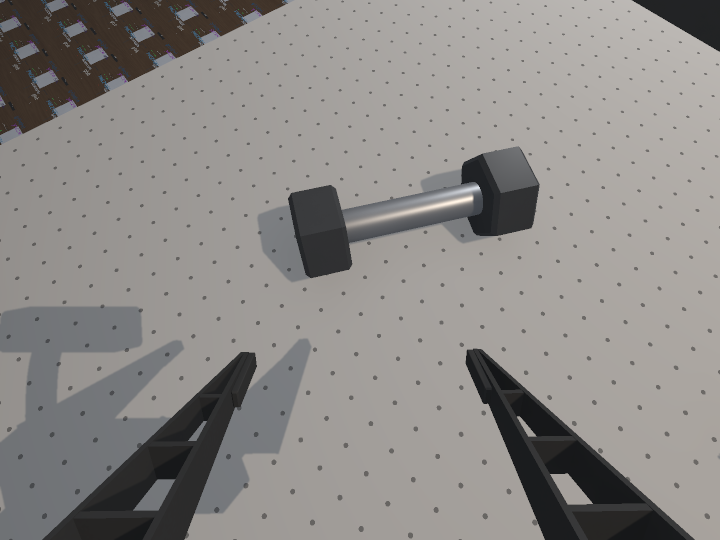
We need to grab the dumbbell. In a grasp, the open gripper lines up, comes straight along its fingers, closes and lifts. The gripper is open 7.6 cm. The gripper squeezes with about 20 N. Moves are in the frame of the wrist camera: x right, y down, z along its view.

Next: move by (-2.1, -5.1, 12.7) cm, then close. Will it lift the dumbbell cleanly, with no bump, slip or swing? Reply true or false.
false

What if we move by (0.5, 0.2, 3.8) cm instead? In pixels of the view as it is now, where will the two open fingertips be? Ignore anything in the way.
(289, 344) and (454, 342)

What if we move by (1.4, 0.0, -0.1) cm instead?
(293, 359) and (504, 356)

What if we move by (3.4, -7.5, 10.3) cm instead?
(353, 201) and (475, 199)

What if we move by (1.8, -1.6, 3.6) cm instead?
(317, 306) and (483, 303)

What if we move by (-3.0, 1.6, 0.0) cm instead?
(174, 402) and (383, 399)

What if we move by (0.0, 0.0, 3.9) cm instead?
(278, 339) and (442, 337)
